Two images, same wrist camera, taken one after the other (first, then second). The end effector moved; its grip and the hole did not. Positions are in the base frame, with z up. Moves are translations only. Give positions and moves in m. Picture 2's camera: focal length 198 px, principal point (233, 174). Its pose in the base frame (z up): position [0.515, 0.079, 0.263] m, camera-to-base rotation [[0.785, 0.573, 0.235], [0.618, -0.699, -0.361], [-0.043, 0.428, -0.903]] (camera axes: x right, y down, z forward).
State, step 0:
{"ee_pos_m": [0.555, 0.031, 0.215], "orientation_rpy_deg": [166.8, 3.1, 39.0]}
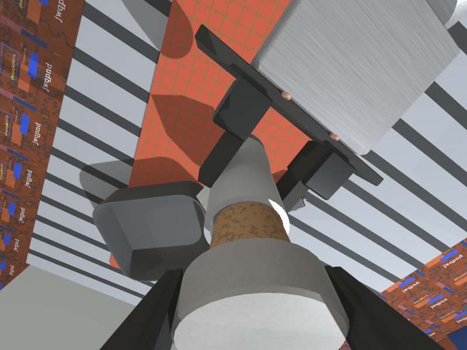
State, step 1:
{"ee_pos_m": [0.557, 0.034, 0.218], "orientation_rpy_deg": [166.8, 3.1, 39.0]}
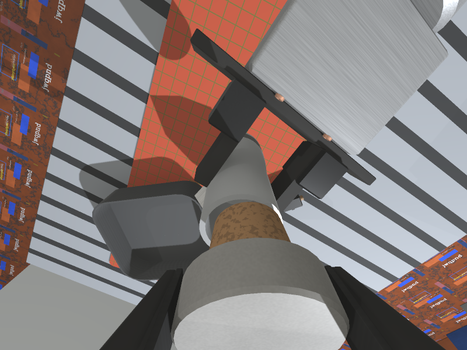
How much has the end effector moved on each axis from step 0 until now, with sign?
[0.002, 0.003, 0.003]
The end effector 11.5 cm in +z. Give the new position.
[0.557, 0.034, 0.333]
